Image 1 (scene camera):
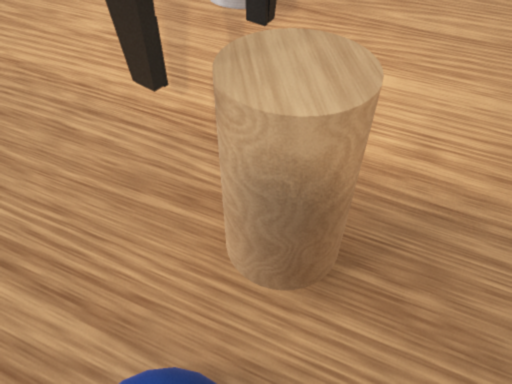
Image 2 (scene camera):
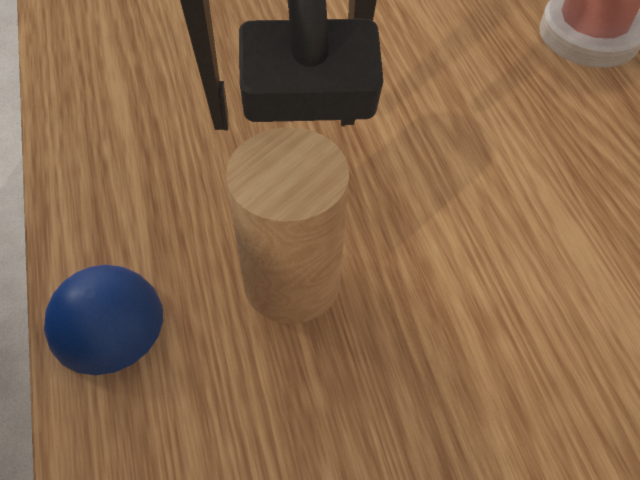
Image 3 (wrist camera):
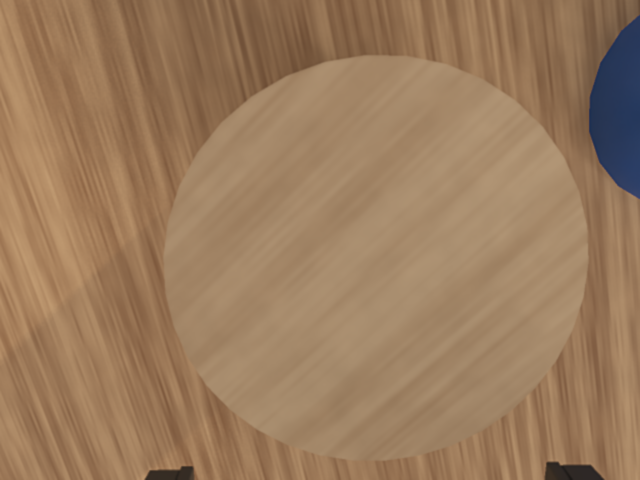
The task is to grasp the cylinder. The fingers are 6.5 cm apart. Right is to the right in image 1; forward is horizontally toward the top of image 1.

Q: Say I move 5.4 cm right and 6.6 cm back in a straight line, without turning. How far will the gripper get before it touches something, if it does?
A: About 2.1 cm
